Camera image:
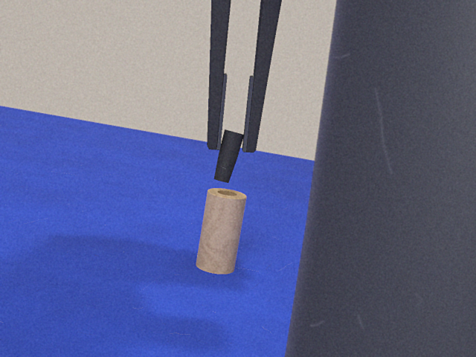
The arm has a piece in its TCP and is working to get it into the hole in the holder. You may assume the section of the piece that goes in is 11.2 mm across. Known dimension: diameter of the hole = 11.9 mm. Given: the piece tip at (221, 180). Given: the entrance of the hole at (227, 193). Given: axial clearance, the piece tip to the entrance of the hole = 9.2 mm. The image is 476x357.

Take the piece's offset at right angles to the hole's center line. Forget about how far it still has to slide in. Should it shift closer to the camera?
No

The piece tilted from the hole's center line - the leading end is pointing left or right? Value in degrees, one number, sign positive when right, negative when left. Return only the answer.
-5.8

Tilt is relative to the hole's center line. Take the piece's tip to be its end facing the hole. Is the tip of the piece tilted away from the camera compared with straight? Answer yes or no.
no

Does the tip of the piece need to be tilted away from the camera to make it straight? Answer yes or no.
yes

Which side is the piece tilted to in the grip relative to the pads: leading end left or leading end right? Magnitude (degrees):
left, 10.6°

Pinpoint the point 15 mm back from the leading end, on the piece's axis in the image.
(227, 156)

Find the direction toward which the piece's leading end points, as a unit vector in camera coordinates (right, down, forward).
[-0.26, 0.96, 0.06]

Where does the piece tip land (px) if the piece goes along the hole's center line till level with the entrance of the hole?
(218, 196)
